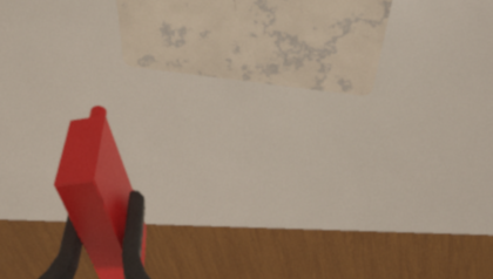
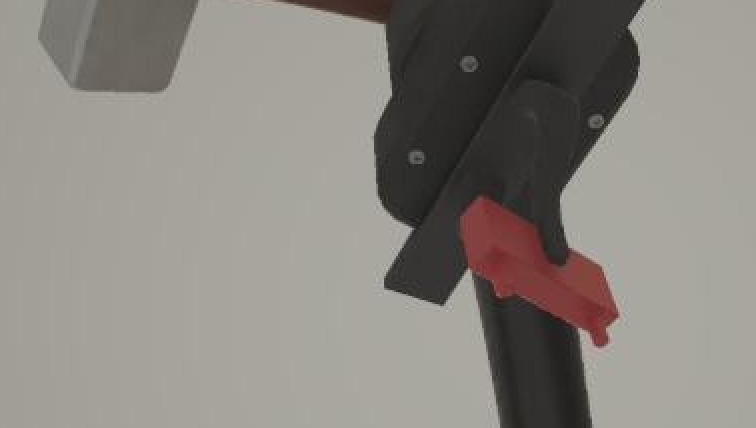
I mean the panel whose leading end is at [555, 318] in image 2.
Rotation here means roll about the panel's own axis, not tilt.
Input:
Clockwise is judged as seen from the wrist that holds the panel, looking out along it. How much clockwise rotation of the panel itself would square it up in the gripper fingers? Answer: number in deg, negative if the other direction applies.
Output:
11
